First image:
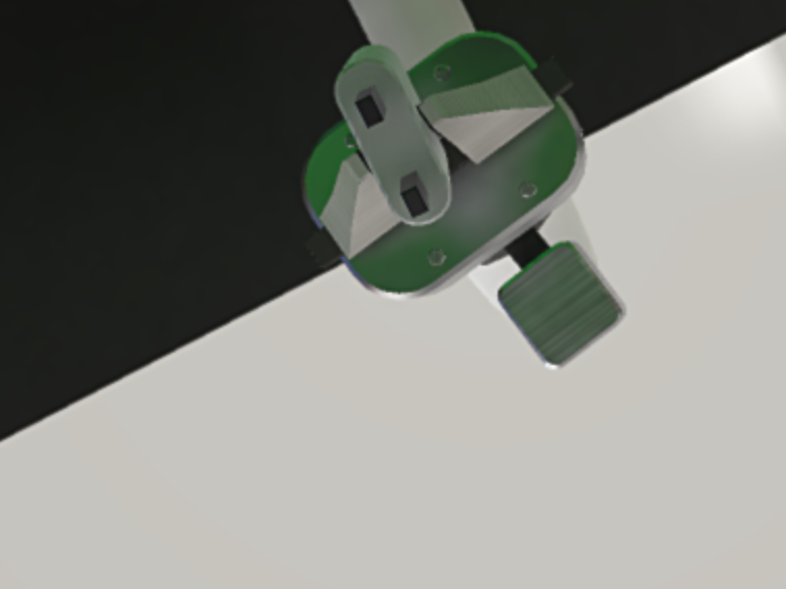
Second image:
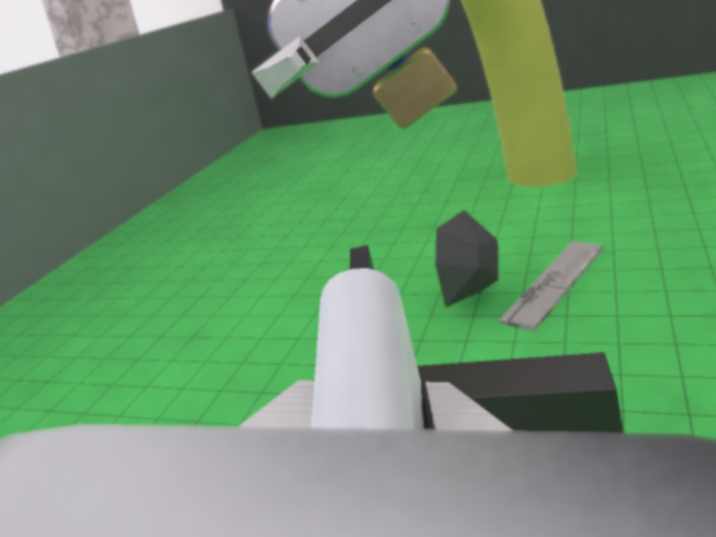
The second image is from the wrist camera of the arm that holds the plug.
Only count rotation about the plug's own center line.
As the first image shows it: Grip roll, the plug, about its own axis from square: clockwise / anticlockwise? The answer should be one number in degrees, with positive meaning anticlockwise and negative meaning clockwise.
-11.2
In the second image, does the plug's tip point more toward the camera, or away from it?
away
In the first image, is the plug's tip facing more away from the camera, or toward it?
toward
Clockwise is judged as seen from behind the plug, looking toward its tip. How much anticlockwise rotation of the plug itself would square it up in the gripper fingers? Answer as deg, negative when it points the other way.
-11.2
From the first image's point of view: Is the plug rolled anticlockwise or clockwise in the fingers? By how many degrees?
11.2 deg clockwise
